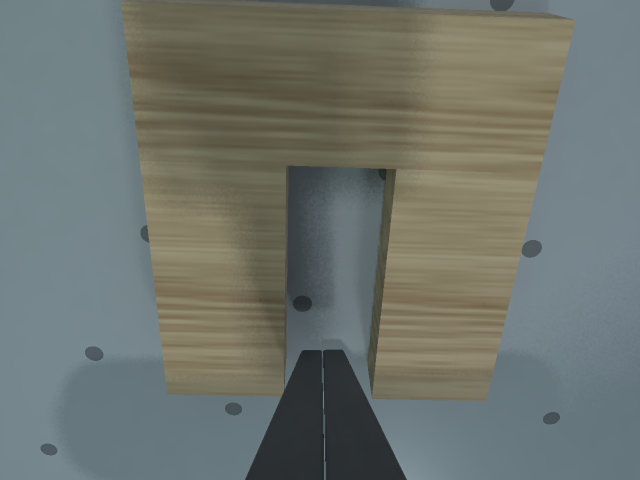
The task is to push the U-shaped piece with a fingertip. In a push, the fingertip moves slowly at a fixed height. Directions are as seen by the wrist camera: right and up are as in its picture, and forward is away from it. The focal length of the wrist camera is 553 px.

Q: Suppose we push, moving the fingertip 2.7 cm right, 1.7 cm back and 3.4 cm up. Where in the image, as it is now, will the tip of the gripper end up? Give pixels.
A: (445, 223)

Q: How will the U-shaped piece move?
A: It slides, and turns counterclockwise by about 25° (seen from above).

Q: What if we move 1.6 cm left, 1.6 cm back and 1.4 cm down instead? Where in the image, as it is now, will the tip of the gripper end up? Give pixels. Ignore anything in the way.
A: (249, 437)
